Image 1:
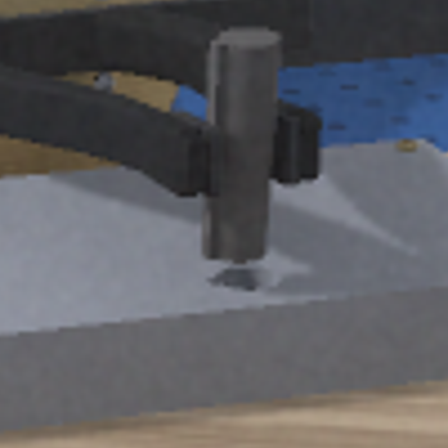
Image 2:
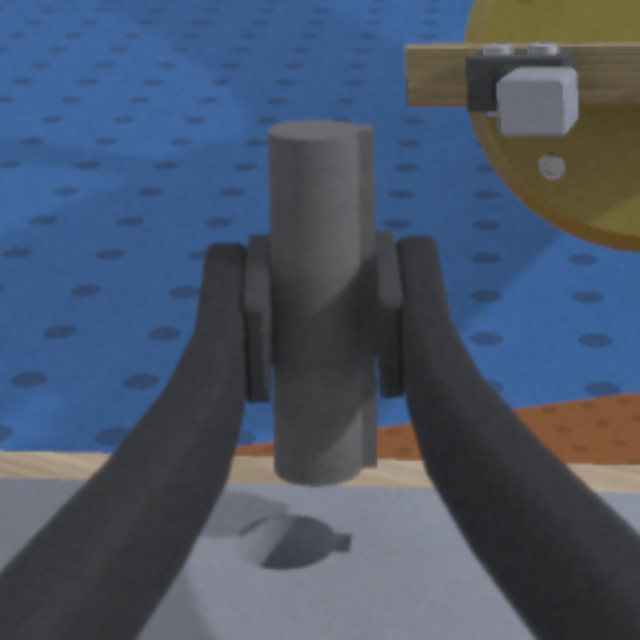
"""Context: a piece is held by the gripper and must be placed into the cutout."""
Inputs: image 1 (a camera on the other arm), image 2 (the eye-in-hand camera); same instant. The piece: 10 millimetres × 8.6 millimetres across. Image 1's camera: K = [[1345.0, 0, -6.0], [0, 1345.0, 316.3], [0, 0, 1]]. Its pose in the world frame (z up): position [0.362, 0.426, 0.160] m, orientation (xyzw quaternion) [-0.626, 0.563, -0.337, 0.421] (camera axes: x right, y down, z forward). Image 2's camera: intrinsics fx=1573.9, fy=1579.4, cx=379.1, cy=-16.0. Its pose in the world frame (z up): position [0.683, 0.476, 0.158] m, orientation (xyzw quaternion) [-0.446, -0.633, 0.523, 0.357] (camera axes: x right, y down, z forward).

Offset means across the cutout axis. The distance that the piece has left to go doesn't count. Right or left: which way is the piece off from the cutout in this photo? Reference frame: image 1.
It's off to the left.
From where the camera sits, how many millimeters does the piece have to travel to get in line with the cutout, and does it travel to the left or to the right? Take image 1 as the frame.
2 mm, to the right
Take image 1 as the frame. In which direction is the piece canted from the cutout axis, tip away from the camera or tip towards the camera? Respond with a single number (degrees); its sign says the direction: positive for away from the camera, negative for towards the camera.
4
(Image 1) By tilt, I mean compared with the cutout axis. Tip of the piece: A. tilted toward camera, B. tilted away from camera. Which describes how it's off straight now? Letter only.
B
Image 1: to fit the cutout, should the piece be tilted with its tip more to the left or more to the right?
right
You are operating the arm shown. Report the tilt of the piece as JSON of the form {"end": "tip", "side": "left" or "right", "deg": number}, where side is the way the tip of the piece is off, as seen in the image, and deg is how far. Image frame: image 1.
{"end": "tip", "side": "left", "deg": 2}
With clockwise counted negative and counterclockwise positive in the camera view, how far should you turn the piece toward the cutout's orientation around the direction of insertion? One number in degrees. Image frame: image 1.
-13°
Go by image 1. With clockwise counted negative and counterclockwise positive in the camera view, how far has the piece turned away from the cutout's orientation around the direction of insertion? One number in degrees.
+13°
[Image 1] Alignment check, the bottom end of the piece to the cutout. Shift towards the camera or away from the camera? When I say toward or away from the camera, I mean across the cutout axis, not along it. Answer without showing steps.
Away
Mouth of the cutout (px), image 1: (248, 277)
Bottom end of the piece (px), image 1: (237, 250)
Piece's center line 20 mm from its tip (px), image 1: (244, 126)
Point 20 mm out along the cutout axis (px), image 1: (252, 155)
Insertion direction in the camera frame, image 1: [0.05, 0.91, 0.42]
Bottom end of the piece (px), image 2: (318, 467)
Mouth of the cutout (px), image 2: (285, 541)
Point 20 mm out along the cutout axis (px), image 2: (280, 346)
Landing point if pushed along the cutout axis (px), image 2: (319, 524)
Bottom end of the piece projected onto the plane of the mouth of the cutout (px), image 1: (236, 287)
